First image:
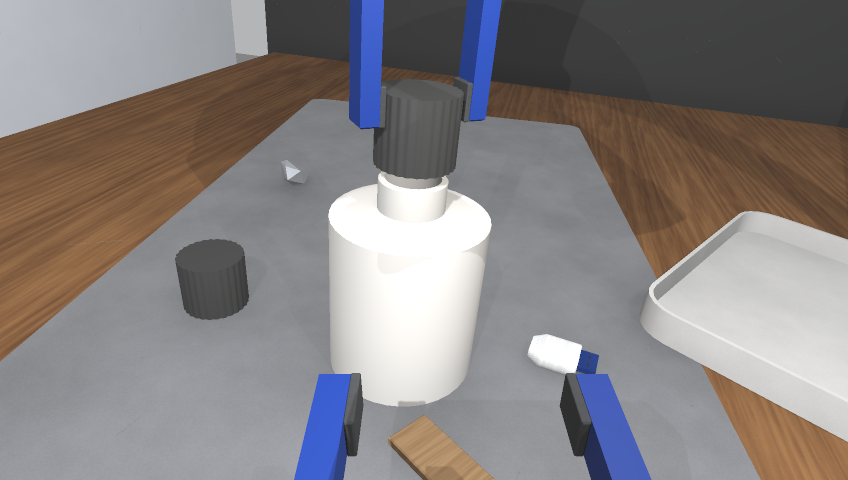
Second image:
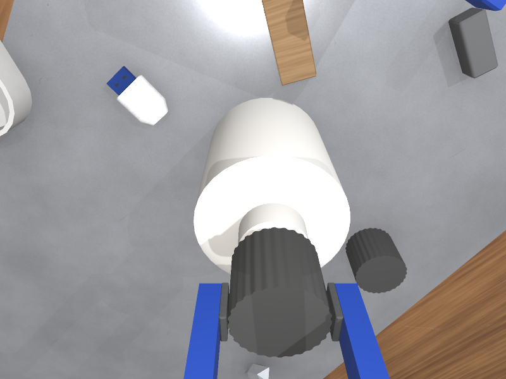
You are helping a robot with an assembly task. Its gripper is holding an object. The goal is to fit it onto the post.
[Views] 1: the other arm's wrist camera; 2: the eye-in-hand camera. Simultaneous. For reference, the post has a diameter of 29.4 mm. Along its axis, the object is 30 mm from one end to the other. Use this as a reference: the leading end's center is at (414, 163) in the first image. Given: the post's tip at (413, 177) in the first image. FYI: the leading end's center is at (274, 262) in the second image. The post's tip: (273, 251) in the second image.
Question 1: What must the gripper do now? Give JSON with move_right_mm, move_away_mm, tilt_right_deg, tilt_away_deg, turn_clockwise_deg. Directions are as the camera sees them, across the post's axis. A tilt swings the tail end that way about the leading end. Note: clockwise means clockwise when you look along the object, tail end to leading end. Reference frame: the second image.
{"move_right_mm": 0.0, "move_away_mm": -0.1, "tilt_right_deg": 0, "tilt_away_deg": 0, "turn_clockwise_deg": 0}
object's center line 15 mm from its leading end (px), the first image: (417, 127)
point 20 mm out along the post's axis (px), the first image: (416, 130)
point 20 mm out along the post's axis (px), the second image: (276, 287)
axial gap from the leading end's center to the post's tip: 6.3 mm
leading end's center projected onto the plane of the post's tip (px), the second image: (273, 251)
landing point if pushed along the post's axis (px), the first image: (413, 177)
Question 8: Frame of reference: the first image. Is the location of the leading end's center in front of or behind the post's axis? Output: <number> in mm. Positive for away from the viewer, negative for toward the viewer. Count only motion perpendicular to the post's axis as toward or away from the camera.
0.1
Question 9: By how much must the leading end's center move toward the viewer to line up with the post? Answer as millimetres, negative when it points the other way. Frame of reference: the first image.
0.1
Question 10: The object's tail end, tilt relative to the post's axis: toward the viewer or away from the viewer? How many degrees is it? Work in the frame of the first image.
0°
